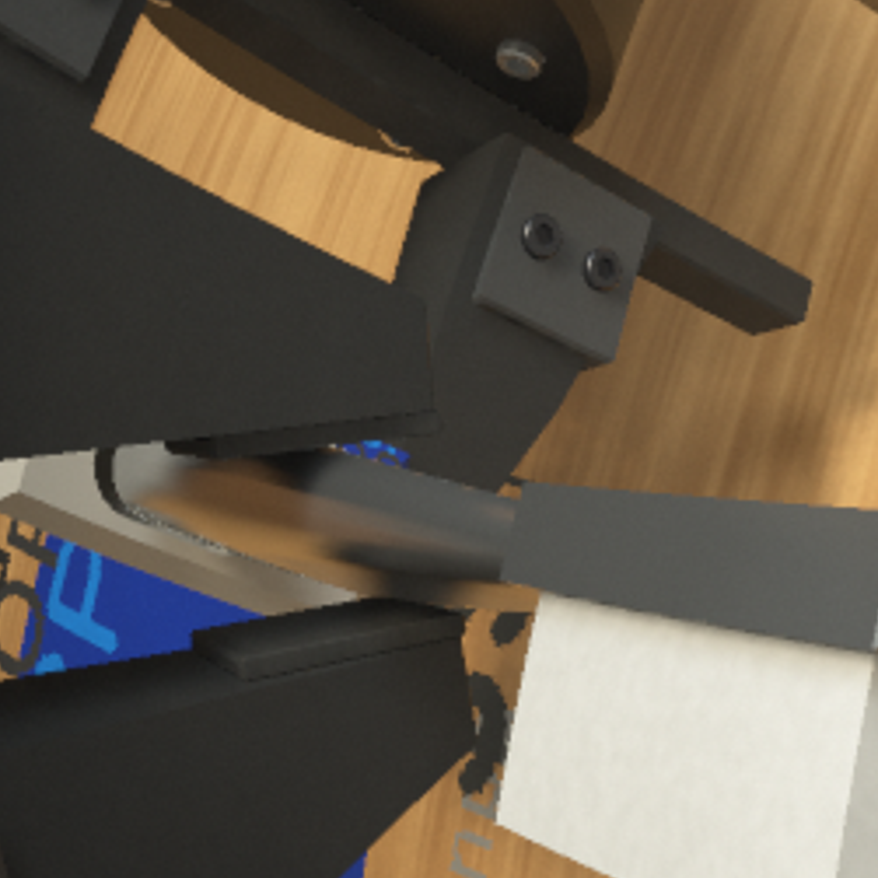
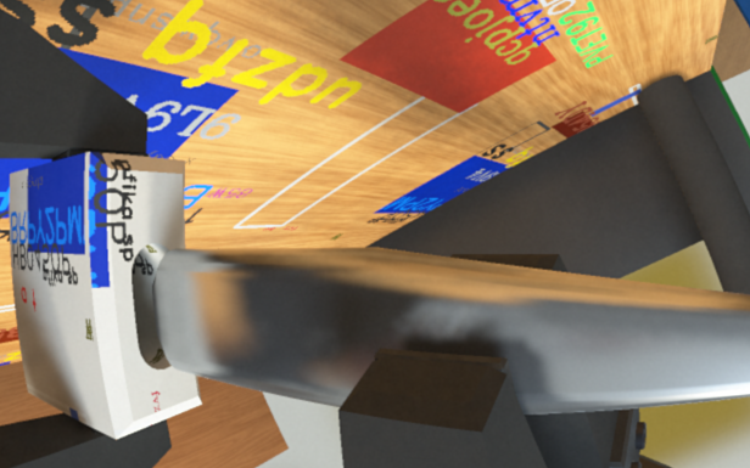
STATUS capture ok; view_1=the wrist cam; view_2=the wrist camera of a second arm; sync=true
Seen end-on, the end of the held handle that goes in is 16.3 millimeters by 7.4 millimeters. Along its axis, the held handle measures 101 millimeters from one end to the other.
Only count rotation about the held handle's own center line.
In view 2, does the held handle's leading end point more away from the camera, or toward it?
Away
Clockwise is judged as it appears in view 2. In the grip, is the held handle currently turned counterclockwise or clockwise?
Clockwise
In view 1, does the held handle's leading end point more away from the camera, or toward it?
Away
